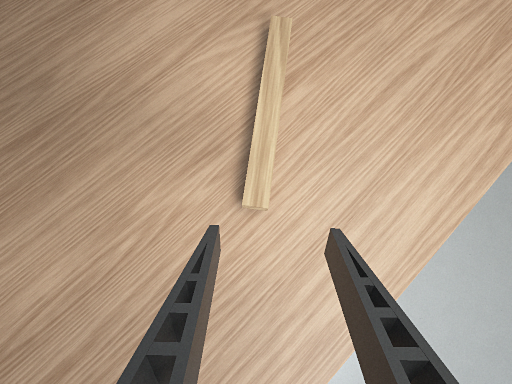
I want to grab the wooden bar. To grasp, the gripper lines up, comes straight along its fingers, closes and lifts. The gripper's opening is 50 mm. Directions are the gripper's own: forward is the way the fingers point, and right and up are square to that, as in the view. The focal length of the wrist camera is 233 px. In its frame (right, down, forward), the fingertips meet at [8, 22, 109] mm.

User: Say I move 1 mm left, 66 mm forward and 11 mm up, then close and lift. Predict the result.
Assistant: The fingers miss it, and close on air.

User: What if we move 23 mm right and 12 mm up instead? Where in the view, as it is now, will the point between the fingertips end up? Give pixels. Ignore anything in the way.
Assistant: [326, 220]

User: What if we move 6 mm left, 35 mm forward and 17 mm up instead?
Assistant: [262, 173]

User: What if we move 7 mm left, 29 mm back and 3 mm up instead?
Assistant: [258, 289]

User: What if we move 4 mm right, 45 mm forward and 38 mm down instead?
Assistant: [271, 235]

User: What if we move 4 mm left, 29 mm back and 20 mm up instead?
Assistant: [272, 254]

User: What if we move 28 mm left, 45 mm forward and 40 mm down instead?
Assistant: [227, 237]

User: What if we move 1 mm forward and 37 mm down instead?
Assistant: [268, 288]
